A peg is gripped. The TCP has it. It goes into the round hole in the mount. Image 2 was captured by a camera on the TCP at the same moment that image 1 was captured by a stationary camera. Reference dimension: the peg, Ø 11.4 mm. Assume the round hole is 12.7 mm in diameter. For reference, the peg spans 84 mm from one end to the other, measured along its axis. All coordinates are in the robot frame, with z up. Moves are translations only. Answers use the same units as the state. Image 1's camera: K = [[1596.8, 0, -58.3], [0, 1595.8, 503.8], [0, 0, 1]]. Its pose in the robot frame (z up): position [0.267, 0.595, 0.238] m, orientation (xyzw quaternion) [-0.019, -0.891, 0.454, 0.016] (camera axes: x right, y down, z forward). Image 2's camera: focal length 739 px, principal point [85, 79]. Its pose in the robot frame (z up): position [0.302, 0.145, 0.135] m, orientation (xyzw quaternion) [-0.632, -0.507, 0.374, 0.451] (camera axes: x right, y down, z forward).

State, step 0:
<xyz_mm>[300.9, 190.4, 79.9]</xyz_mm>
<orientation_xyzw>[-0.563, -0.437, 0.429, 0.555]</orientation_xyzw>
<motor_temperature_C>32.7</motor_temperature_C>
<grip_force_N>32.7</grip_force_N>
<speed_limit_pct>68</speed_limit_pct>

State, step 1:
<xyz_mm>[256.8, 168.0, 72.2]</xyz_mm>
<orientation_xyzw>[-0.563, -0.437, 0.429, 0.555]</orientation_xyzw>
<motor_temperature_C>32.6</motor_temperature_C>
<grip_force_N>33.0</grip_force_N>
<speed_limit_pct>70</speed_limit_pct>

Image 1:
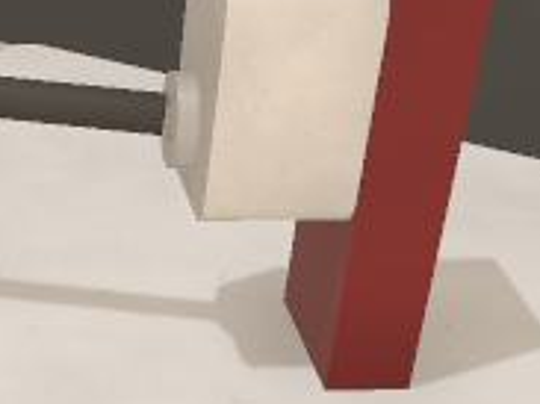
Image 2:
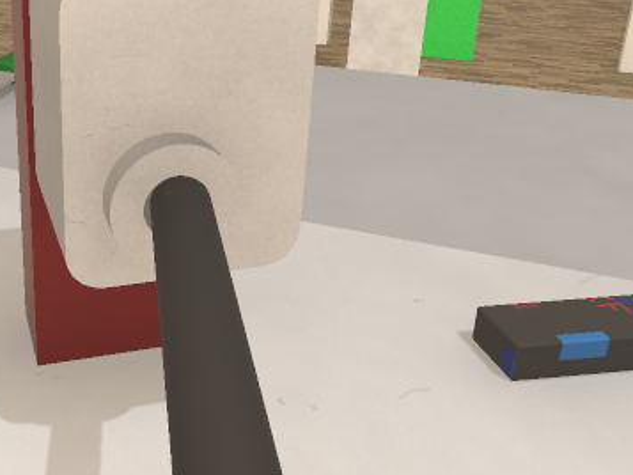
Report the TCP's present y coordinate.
168.0 mm

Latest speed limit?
70%

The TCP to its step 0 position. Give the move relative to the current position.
[44.1, 22.4, 7.7]

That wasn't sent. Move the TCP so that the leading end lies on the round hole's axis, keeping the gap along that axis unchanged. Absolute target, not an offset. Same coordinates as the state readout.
[256.8, 167.7, 70.6]
